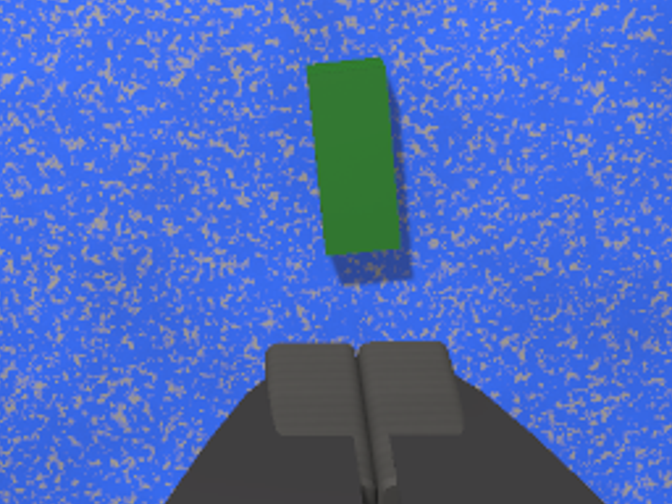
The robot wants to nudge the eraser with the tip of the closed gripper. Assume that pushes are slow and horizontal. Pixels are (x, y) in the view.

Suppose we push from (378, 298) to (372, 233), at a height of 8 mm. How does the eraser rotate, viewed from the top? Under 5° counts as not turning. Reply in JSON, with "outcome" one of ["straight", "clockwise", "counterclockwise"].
{"outcome": "straight"}
